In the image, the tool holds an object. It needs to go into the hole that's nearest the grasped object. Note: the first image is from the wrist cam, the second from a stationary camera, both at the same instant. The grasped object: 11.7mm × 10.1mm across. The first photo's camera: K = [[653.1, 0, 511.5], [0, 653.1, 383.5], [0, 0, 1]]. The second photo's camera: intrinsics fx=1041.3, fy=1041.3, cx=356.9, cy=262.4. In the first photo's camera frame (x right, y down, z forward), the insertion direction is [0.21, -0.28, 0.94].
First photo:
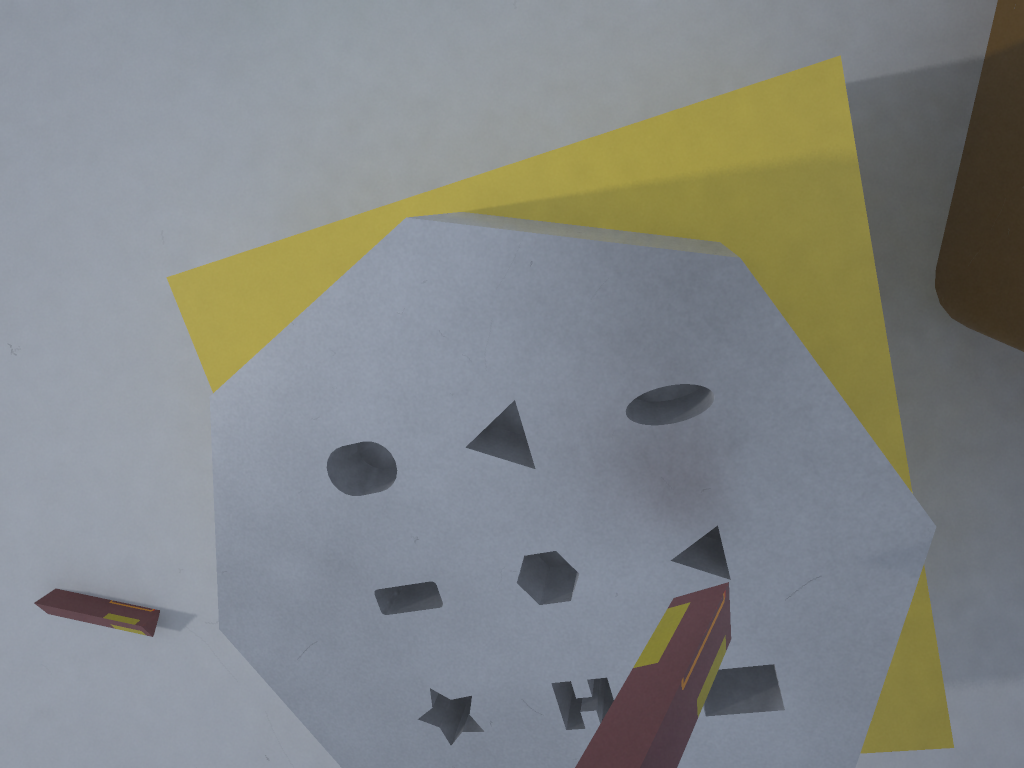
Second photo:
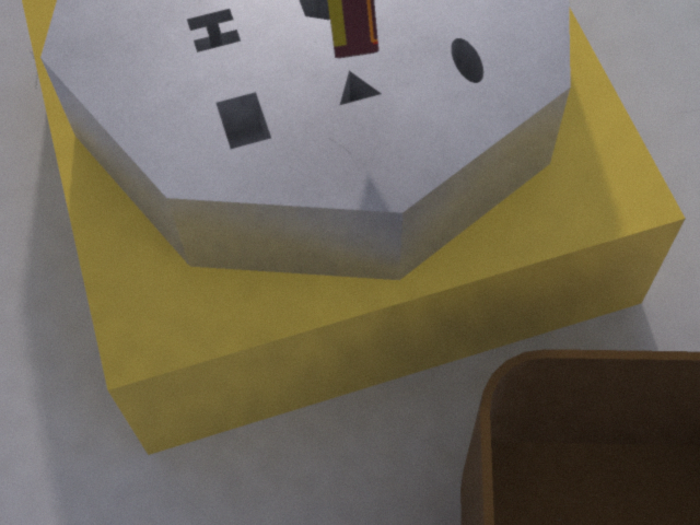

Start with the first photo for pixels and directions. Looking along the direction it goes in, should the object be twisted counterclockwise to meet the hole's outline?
Yes.
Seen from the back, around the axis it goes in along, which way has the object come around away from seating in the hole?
Clockwise
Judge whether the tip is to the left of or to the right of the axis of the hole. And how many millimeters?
0.1 mm left
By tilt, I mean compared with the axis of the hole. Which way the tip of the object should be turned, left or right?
It should be turned to the left.
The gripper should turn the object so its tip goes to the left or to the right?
So the tip goes to the left.
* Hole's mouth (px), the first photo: (706, 555)
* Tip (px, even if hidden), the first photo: (712, 603)
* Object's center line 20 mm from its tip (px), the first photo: (675, 678)
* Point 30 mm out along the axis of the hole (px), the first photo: (720, 654)
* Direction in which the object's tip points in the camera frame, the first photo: [0.53, -0.31, 0.79]
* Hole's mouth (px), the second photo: (356, 89)
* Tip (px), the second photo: (355, 50)
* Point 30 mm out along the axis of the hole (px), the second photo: (355, 16)
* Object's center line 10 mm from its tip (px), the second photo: (352, 16)
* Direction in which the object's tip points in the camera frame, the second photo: [0.10, 0.74, 0.67]
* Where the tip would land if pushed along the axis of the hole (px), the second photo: (356, 89)
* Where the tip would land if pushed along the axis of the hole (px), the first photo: (705, 555)
